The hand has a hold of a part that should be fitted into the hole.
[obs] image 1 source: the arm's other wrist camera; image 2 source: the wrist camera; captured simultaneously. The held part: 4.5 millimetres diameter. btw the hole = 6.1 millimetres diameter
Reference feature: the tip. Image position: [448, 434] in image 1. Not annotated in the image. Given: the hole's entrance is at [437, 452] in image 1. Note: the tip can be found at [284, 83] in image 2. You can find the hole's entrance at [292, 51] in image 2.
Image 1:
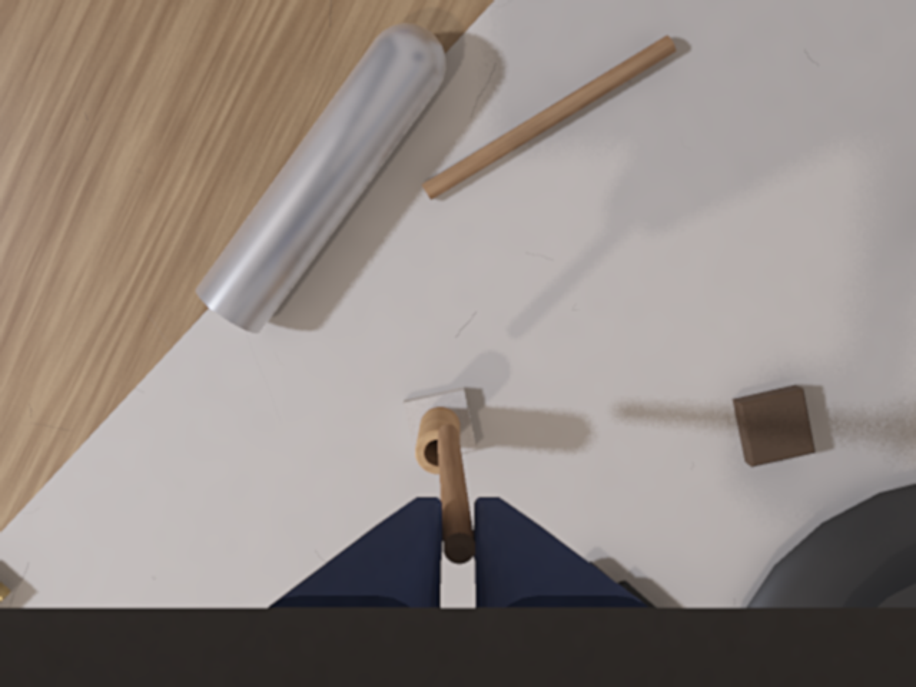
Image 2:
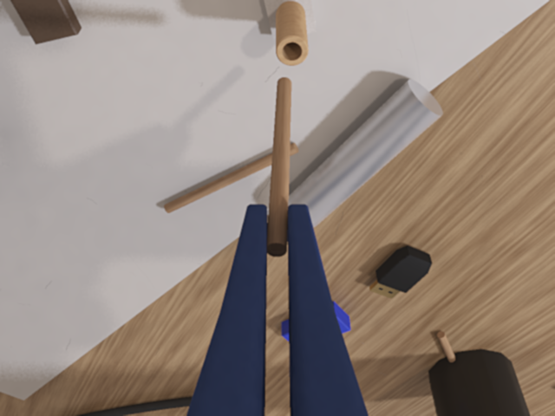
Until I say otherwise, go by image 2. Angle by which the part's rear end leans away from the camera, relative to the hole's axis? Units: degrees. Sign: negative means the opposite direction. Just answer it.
0
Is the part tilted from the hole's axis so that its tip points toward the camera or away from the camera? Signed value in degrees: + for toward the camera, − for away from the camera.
0
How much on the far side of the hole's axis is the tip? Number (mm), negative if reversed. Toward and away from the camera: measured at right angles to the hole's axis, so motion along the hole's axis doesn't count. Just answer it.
6.0
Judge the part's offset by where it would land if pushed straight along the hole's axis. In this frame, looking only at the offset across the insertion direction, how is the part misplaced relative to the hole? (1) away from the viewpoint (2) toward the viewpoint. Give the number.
1
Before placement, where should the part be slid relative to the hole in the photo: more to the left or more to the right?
It should be slid more to the right.
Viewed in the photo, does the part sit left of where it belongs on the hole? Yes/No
Yes
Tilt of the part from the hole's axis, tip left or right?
right
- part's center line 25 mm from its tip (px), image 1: [451, 465]
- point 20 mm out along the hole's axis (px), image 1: [435, 478]
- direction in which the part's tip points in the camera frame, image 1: [-0.03, -0.13, 0.99]
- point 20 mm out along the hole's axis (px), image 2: [293, 85]
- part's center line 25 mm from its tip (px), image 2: [282, 132]
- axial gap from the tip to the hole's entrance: 8.4 mm
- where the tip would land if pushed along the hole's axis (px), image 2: [284, 69]
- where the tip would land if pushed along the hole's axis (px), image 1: [448, 425]
